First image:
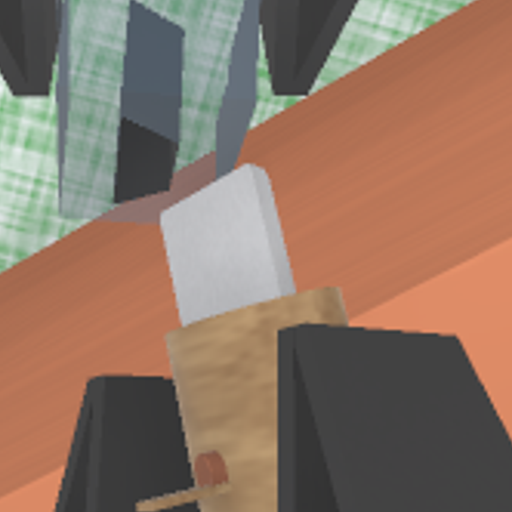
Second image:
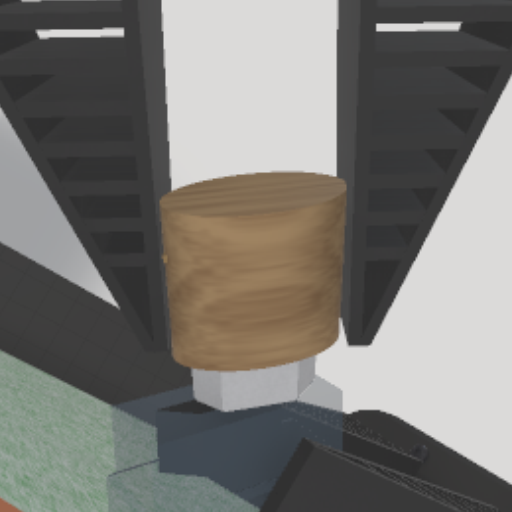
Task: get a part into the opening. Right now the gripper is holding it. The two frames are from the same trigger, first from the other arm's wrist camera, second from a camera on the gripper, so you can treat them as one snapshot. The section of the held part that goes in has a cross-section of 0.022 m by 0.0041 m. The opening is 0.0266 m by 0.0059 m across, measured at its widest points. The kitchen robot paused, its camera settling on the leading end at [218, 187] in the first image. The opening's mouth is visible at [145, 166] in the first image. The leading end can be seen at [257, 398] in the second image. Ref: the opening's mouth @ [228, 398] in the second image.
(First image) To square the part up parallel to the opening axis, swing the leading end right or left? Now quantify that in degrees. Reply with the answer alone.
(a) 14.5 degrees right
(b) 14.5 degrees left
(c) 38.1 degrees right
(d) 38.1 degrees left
a

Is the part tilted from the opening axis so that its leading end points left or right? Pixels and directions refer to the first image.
Left
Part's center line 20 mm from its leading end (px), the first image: [265, 392]

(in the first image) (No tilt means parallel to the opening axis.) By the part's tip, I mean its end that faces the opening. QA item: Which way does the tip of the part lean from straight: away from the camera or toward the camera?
The tip leans 9.2° toward the camera.

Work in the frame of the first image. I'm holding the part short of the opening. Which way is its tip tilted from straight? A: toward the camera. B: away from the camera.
A
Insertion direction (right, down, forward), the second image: [0.02, 0.96, 0.27]

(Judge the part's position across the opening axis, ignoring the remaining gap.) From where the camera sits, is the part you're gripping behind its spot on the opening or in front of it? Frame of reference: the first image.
In front
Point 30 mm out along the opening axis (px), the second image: [222, 240]
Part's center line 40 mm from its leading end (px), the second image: [255, 200]
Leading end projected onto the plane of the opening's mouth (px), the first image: [219, 165]

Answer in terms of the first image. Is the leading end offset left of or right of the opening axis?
Right

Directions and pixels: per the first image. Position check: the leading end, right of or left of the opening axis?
Right
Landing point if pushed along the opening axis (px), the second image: [258, 410]

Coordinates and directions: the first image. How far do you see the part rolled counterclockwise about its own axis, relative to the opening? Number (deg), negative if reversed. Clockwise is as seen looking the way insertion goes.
-18.5
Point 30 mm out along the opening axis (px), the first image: [127, 480]

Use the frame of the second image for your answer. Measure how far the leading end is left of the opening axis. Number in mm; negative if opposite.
-5.3

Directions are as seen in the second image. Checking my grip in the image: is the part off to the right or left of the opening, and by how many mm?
Right, 5.3 mm
